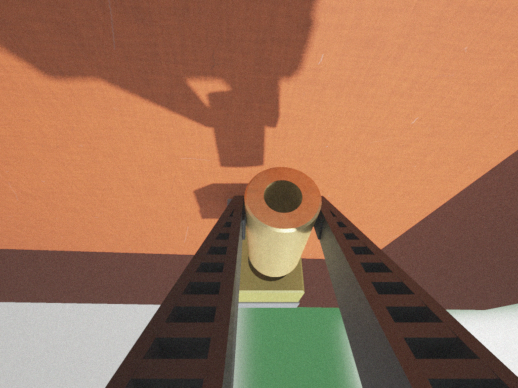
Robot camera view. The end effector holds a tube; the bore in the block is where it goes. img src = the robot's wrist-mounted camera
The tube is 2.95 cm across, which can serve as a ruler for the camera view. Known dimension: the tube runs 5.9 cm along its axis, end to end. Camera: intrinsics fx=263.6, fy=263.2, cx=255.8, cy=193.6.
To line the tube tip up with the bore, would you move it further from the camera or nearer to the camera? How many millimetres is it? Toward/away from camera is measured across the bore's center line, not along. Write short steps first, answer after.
Tip at [274, 250], bore at [270, 258]
Gap along the axis ≈ 28.2 mm
Pushed straight in, it lands at [271, 265]
Its miss has a component of 7.0 px nearer to the camera
Scale that way ≈ 1.47 px/mm
Offset = 7.0 / 1.47 = 4.8 mm
So: further, 4.8 mm
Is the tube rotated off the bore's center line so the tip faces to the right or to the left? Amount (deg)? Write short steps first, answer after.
Tip at [274, 250]
50 mm back along its center line: [281, 207]
If it were straight, that would be at [281, 207]
The difference has a component of 0.0 px to the left
At about 2.46 px/mm, that's 0.0 / 2.46 = 0.0 mm
Its back end leans asin(0.0 / 50) = 0° that way
So: 0°
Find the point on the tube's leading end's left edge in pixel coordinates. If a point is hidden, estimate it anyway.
[248, 246]
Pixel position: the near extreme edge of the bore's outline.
[266, 280]
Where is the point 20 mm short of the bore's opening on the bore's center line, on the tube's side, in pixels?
[271, 247]
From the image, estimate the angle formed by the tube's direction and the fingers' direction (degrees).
60°
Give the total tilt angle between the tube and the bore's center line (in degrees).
0°
